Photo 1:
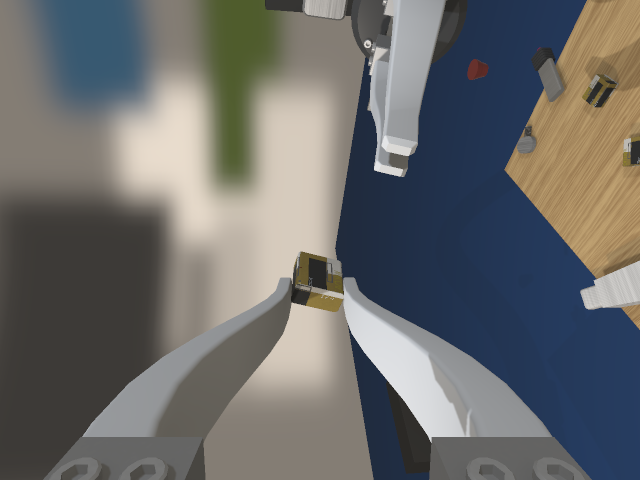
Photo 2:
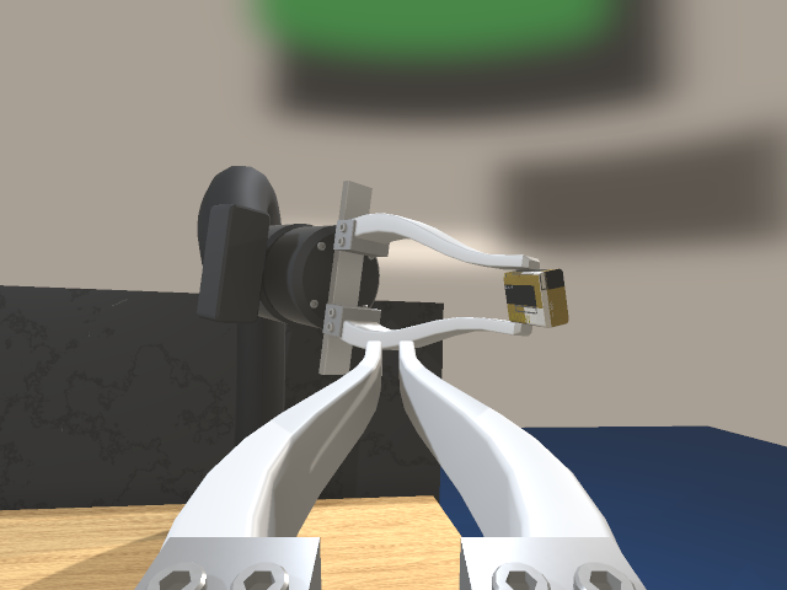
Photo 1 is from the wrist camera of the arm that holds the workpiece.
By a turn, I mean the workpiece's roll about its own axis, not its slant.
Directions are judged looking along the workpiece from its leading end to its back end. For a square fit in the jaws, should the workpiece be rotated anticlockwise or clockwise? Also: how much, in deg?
clockwise, 17 degrees

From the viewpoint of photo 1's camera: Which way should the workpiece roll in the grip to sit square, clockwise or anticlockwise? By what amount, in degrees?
anticlockwise, 17 degrees

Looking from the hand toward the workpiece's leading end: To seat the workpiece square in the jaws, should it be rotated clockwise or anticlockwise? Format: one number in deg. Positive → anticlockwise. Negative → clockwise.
+17

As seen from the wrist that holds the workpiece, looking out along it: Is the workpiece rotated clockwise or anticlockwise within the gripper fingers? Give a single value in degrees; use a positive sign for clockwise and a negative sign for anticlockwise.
+17
